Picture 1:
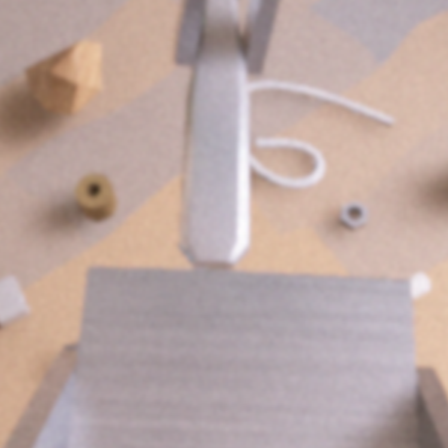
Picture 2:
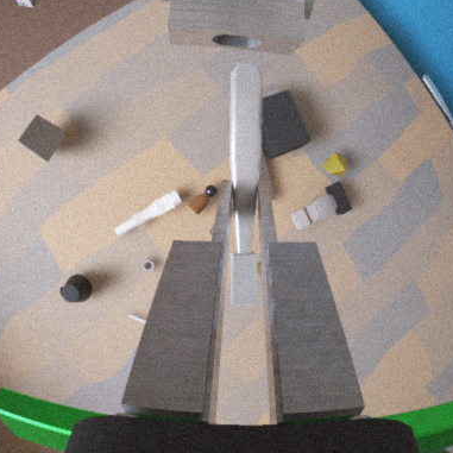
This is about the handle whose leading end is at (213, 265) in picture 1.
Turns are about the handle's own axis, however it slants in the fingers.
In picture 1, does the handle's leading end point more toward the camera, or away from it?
toward

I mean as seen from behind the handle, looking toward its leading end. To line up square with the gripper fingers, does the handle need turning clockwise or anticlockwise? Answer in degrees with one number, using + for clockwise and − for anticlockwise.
-10

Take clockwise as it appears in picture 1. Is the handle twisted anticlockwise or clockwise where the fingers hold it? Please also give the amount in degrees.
anticlockwise, 10°
